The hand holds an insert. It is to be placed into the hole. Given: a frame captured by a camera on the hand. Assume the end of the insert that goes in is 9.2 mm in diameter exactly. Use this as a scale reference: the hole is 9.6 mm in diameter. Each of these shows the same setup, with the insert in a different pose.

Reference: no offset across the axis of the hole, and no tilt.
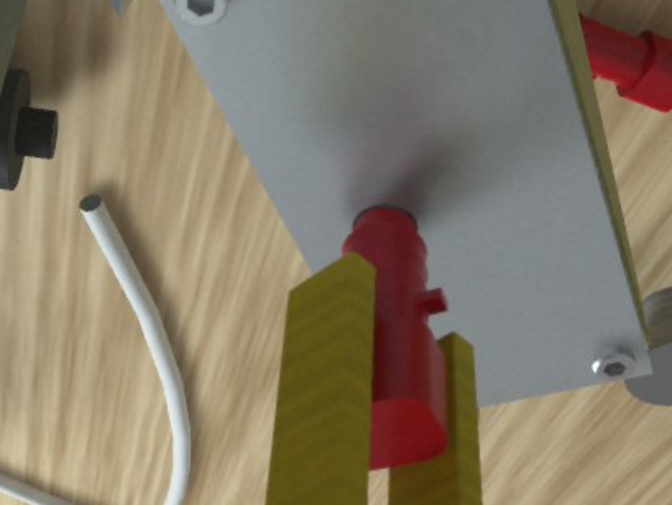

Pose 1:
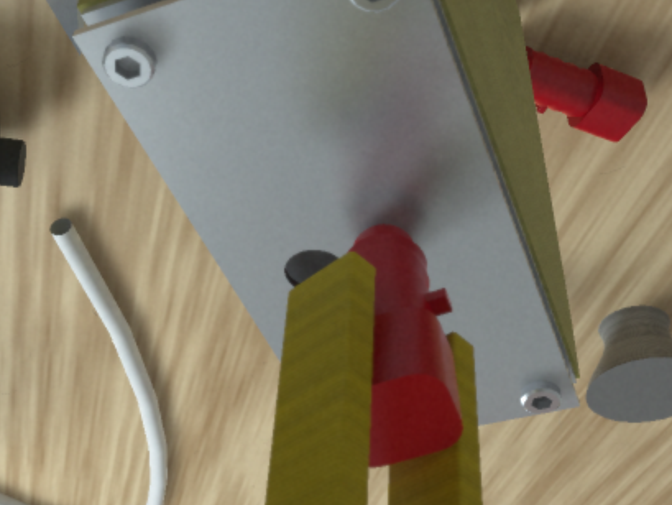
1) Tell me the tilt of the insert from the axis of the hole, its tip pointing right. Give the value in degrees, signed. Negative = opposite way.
-2

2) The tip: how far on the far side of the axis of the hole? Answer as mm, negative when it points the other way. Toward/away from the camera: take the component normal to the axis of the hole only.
-6.6

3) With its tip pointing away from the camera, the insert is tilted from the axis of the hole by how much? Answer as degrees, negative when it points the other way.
10

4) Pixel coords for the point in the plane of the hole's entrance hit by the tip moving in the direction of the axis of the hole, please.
(383, 244)

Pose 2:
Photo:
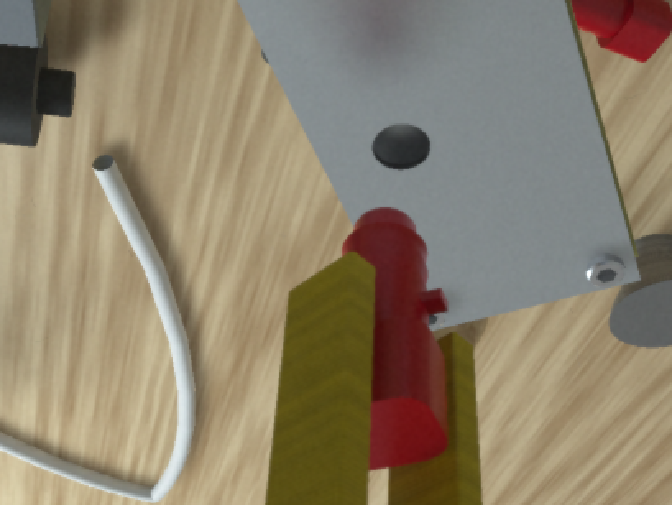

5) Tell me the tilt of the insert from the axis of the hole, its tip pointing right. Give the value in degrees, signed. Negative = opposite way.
2

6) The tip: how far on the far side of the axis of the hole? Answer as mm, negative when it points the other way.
-3.3

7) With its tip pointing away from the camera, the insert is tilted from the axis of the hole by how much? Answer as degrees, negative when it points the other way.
0

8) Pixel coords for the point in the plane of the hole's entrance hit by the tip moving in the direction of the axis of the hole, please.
(382, 132)

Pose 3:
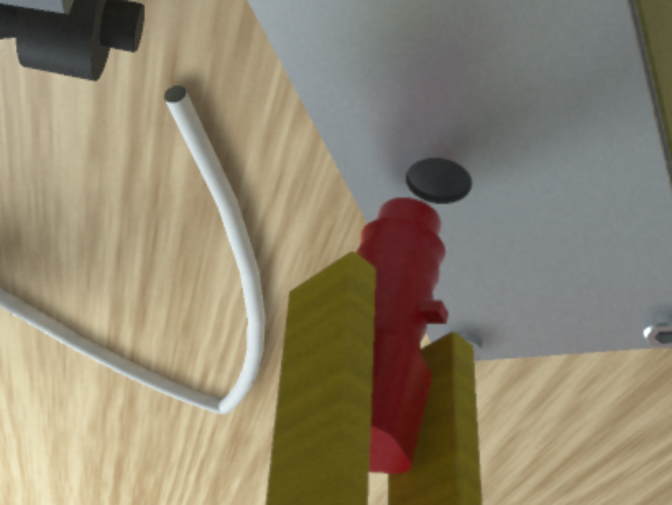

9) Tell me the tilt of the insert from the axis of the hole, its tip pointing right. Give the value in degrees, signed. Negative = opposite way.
4

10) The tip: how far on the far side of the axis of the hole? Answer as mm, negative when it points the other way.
3.3

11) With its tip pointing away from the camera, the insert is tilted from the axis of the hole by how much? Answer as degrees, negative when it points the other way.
-4

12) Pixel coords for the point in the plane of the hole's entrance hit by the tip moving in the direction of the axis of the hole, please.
(414, 193)
